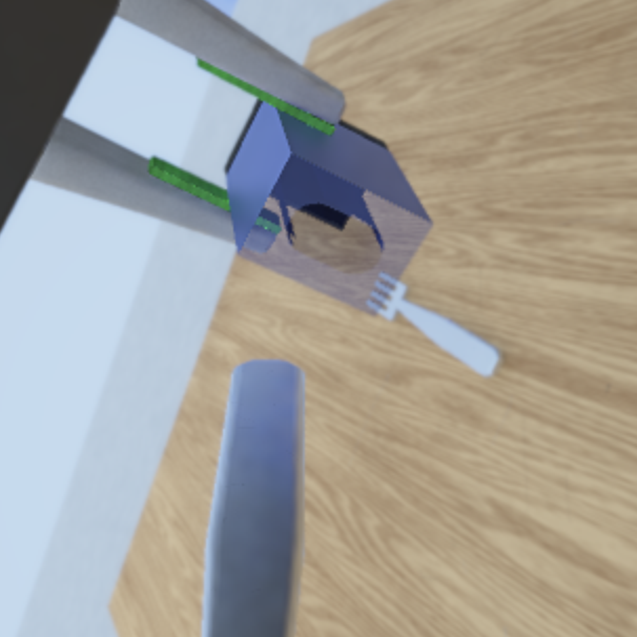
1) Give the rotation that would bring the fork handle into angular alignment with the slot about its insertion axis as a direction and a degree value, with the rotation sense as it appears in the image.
clockwise 26 deg
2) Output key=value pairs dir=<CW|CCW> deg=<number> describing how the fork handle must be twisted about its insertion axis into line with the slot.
dir=CW deg=26
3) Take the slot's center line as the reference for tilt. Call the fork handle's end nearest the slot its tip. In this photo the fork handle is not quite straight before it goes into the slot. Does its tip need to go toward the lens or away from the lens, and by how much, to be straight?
Toward the lens, 7°
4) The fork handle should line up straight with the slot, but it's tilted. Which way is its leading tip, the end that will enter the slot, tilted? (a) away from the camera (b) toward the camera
a
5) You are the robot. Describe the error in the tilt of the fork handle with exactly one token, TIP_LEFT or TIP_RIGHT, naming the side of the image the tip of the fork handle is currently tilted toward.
TIP_RIGHT
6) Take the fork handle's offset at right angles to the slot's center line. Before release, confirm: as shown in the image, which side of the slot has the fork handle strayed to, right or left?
Left
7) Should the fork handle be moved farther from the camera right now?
No
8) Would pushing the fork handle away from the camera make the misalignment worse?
Yes
